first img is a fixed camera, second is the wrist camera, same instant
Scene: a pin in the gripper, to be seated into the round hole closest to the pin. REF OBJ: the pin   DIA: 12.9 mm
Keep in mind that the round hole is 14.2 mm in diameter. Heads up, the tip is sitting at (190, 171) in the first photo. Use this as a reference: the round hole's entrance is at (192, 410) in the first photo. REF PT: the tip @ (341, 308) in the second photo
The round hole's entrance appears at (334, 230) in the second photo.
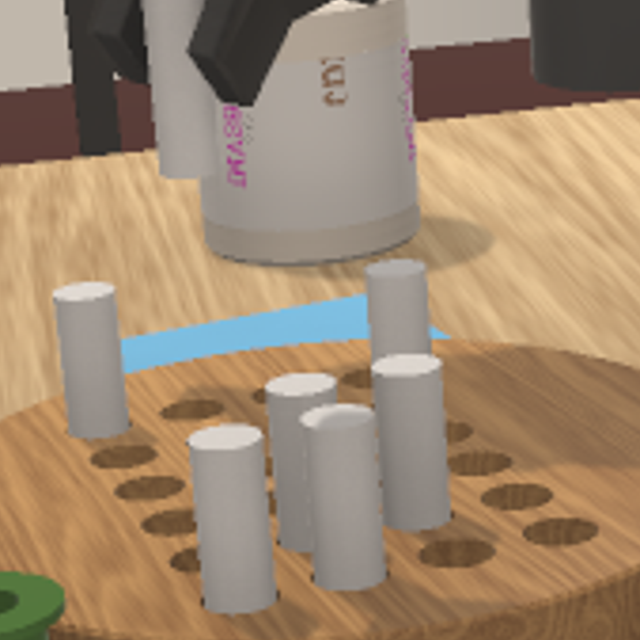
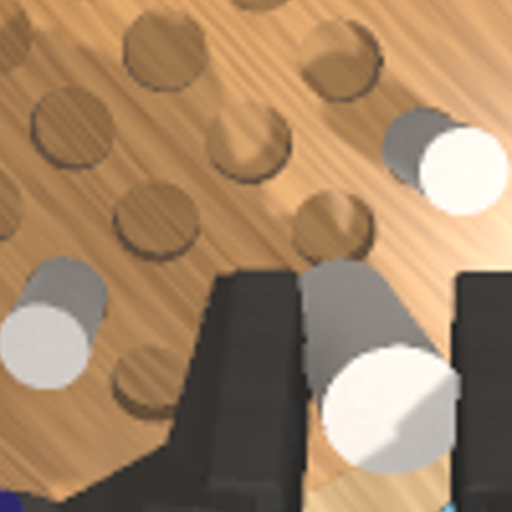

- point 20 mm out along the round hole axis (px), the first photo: (183, 321)
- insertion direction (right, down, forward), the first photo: [0.07, 0.94, 0.33]
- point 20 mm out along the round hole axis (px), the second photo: (349, 254)
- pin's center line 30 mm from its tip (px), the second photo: (380, 383)
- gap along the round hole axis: 53 mm
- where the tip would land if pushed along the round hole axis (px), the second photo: (302, 230)
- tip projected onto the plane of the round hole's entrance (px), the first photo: (214, 412)

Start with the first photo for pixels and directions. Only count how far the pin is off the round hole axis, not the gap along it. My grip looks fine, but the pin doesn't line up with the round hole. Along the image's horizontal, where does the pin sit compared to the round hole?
To the right of it.

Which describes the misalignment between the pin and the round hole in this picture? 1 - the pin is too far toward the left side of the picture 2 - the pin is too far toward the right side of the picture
2
